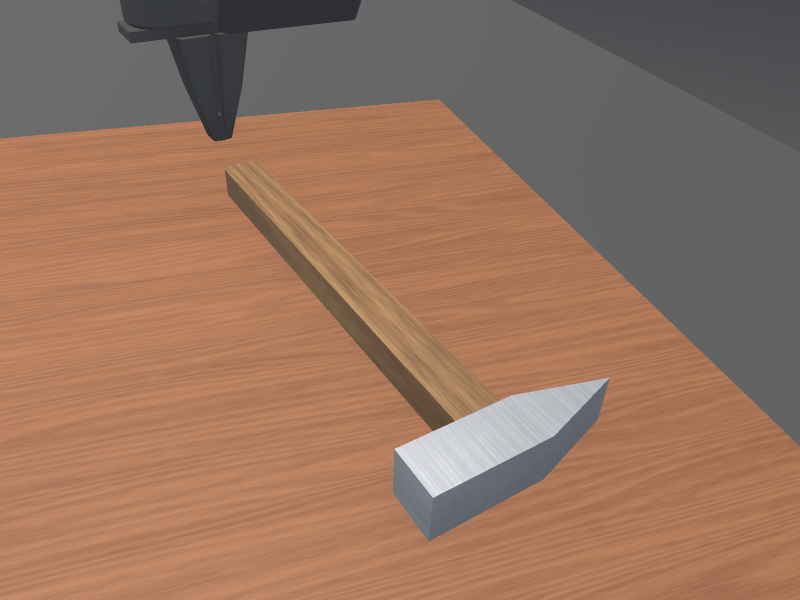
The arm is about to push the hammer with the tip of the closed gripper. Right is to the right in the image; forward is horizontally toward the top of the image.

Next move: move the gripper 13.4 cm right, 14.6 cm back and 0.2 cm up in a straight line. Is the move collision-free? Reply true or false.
false
